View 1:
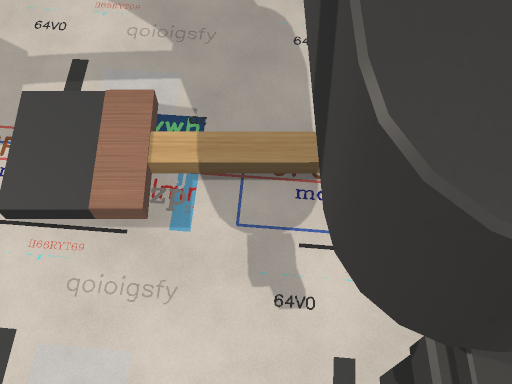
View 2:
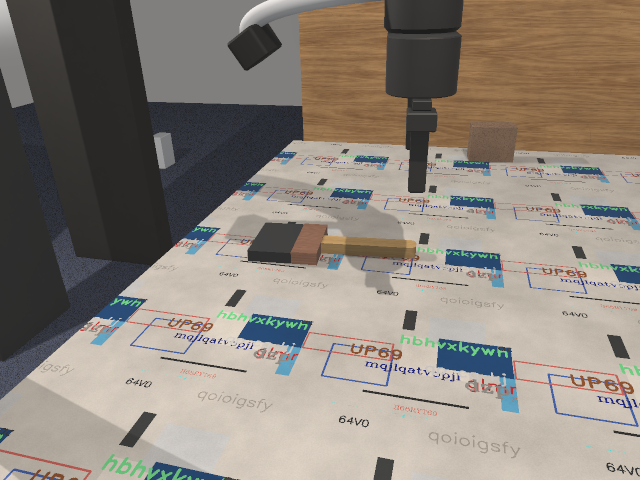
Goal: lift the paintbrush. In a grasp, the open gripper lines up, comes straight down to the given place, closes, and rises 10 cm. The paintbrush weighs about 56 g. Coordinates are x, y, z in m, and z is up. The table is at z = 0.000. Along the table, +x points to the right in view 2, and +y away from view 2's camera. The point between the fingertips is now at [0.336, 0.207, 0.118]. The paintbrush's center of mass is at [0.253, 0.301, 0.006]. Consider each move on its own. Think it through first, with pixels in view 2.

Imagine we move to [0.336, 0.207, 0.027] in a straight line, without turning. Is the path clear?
Path of the gripper's tip: [413, 167] to [408, 268]
Height above the table: 0.118 m to 0.027 m
Nothing is in the way.
Answer: Yes

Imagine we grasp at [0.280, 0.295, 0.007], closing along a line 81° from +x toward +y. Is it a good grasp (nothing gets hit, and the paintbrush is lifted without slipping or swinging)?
Open fingertips: [333, 267] and [345, 225]
Their height above the table: 0.007 m
Way in: clear.
The fingers overlap it by 0.005 m from their tips.
Width at the pads: 0.017 m
Once gripped, the pads press on it head-on.
Weight: about 56 g
Center of mass: [314, 243], 0.027 m horizontally from the middle of where it's gripped
The pads can hold that.
Answer: Yes.

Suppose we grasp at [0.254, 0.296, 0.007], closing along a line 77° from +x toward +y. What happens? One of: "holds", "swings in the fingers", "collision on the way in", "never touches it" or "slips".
Open fingertips: [304, 267] and [325, 225]
Their height above the table: 0.007 m
Way in: clear.
The fingers overlap it by 0.006 m from their tips.
Width at the pads: 0.069 m
Once gripped, the pads press on it head-on.
Weight: about 56 g
Center of mass: [314, 243], 0.004 m horizontally from the middle of where it's gripped
The pads can hold that.
Answer: holds
